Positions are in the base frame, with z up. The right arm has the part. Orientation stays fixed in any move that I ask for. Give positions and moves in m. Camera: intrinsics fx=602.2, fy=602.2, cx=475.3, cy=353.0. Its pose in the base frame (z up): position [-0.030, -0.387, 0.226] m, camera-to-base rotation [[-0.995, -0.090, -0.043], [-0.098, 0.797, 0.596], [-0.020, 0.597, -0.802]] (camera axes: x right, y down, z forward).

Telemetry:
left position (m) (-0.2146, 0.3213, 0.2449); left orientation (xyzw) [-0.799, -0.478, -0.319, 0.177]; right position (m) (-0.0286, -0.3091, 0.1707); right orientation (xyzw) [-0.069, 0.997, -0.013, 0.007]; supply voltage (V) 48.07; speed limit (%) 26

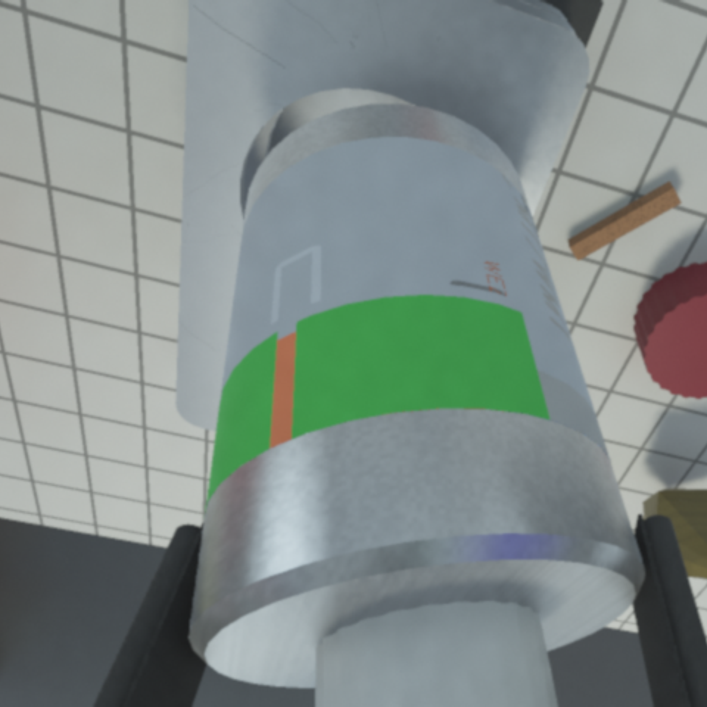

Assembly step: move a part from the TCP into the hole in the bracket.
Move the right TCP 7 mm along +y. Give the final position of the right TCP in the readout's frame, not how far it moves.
(-0.0286, -0.3021, 0.1707)
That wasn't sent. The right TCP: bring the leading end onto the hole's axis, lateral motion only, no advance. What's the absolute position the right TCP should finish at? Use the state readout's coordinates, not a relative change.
(-0.0194, -0.3017, 0.1707)
